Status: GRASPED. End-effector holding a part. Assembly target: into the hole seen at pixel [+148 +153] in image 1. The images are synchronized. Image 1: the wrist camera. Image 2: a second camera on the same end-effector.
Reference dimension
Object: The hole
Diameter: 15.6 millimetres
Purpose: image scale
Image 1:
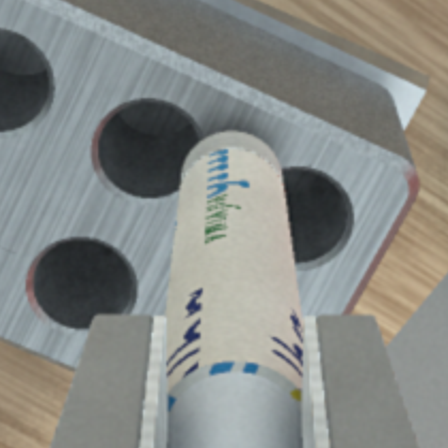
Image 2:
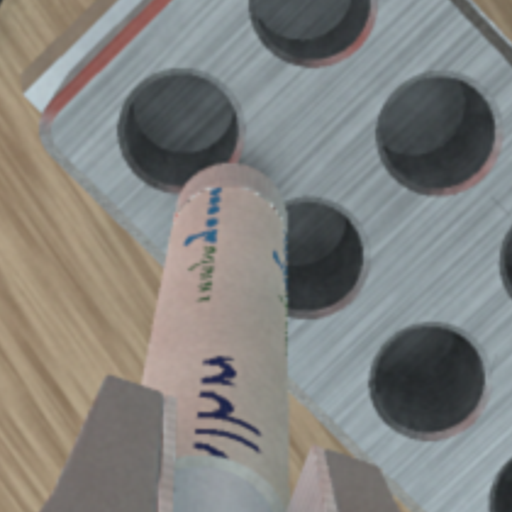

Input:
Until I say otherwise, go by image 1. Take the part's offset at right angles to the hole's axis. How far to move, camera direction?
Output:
1.8 mm toward the camera.
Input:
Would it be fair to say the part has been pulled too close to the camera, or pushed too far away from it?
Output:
pushed
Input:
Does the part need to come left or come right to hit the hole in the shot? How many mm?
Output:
Left, 12.6 mm
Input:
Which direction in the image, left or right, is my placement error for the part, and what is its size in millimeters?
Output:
Right, 12.6 mm
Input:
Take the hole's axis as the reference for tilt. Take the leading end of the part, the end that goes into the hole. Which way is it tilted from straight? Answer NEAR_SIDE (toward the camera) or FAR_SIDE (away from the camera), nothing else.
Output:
FAR_SIDE
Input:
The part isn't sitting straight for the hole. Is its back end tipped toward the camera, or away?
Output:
Toward
